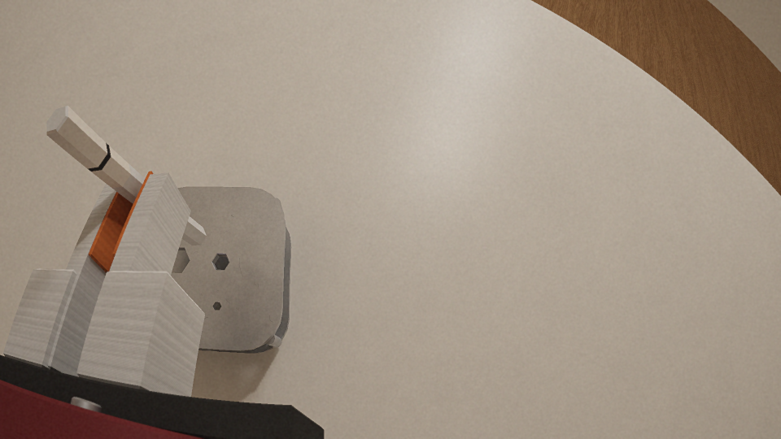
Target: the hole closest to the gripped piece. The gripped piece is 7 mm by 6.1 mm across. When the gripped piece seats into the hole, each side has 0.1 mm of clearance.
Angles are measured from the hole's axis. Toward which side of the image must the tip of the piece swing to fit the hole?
Left
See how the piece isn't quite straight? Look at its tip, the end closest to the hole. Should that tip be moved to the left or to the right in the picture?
Left
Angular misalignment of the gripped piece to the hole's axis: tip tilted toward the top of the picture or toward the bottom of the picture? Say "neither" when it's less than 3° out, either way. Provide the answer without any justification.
neither
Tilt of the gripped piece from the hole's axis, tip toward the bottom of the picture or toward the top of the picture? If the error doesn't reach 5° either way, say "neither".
neither
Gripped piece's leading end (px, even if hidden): (198, 236)
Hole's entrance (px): (220, 261)
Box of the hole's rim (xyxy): [212, 254, 228, 269]
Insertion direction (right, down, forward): [-0.15, 0.37, 0.92]
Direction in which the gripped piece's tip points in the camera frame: [0.01, 0.36, 0.93]
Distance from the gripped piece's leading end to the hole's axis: 0.1 mm
